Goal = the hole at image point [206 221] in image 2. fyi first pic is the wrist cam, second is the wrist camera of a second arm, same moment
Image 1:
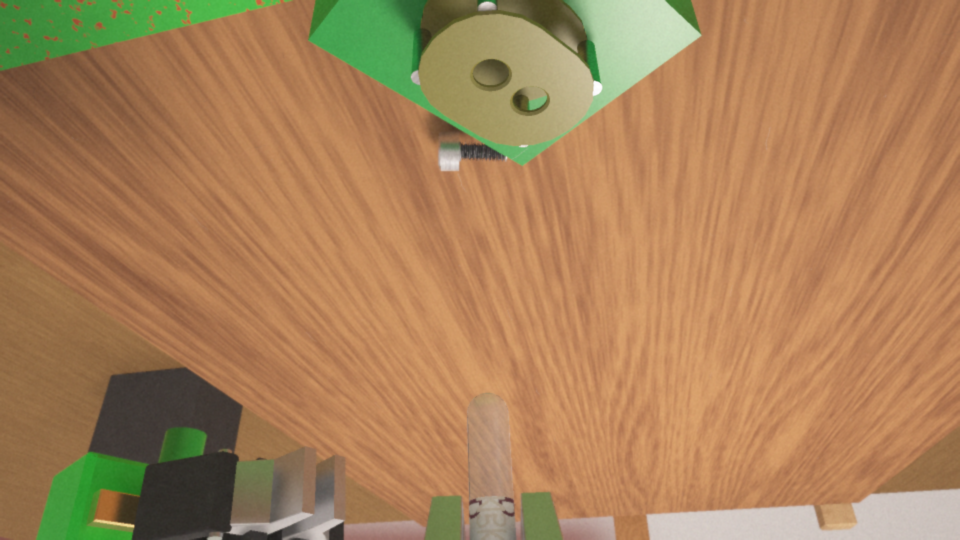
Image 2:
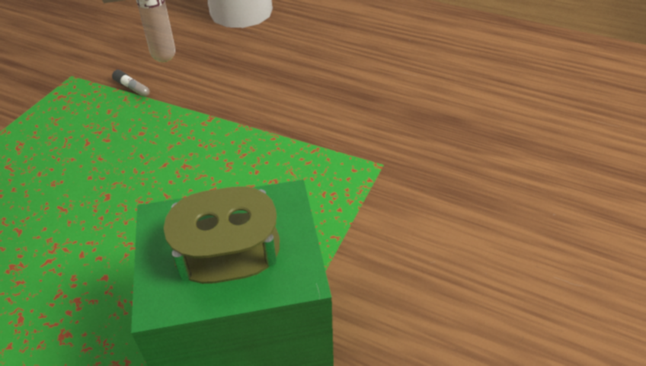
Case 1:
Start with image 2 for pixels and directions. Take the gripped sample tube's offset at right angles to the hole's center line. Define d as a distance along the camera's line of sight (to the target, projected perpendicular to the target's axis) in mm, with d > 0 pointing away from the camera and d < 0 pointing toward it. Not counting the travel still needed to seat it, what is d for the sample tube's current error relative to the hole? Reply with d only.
-5.2
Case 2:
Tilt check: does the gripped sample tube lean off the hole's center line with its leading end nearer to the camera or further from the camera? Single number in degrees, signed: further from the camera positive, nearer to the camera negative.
-1
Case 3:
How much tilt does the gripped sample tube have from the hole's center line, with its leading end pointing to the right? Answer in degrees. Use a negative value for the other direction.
-1
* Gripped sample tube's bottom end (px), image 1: [486, 394]
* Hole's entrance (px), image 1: [491, 75]
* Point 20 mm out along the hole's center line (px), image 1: [493, 132]
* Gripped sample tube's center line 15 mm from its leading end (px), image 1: [490, 472]
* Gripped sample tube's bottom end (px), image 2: [164, 59]
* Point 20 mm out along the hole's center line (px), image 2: [198, 188]
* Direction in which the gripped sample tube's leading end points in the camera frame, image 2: [0.01, 0.71, 0.70]
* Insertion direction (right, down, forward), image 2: [0.03, 0.70, 0.71]
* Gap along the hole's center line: 84.8 mm
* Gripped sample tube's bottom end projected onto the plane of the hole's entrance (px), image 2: [208, 229]
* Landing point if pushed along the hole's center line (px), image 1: [479, 88]
